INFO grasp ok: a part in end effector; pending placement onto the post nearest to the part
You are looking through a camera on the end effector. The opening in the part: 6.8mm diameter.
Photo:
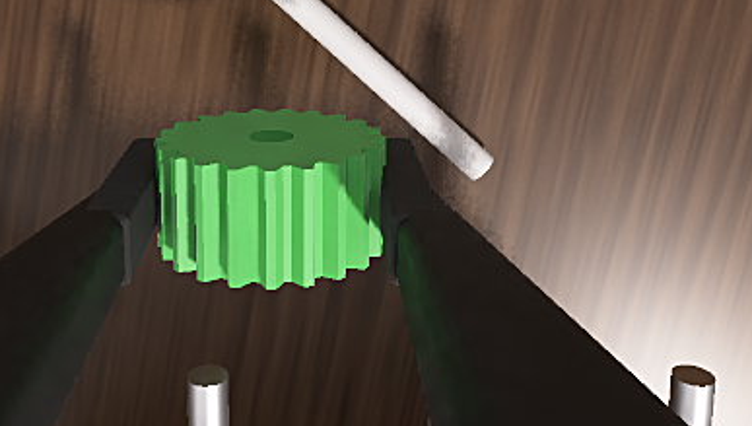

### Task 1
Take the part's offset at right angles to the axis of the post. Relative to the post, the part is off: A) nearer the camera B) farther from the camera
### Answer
B

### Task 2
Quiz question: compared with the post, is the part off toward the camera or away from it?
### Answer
Away from it

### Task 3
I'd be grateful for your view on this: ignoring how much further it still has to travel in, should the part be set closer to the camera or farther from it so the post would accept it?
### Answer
closer

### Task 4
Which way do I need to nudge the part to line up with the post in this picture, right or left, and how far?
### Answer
Left, 10.0 mm

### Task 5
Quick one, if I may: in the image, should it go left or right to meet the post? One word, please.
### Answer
left
